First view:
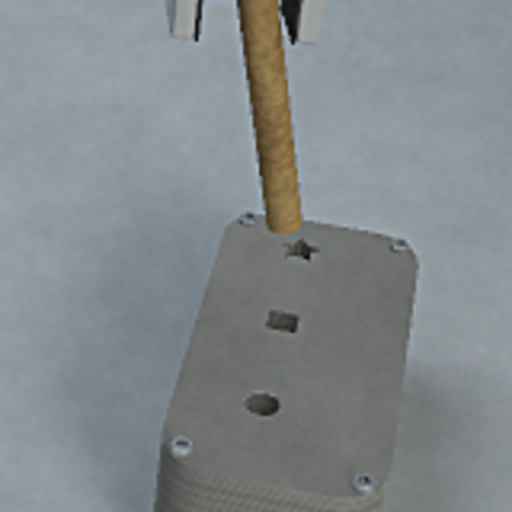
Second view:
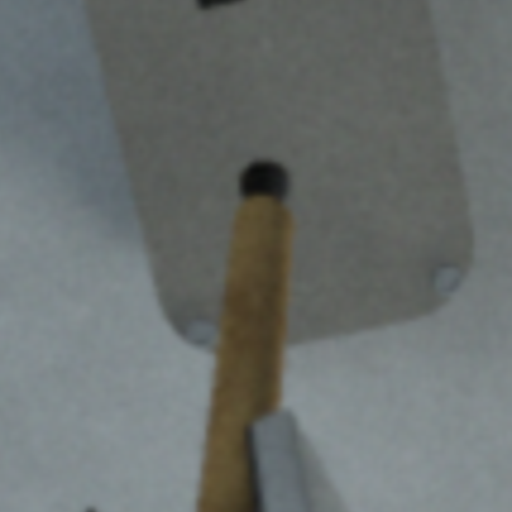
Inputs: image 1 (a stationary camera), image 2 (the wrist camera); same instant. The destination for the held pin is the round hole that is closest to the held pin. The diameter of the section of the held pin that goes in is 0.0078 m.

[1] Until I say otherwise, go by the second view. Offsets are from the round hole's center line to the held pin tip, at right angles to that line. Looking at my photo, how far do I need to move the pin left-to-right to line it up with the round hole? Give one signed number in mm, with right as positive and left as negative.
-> +2.9 mm
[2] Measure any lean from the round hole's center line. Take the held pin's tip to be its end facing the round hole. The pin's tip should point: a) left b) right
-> a
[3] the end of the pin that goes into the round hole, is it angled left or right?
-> right
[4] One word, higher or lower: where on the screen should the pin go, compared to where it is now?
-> lower
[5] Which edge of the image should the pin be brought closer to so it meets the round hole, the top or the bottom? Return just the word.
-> bottom
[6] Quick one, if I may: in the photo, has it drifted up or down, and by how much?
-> Up, 5.1 mm
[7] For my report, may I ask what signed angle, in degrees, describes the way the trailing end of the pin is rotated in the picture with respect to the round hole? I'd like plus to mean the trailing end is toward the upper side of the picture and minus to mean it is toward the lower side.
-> -17.5°
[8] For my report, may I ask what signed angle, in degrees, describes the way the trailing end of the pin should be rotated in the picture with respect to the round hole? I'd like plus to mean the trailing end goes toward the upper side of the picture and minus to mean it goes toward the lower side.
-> +17.5°
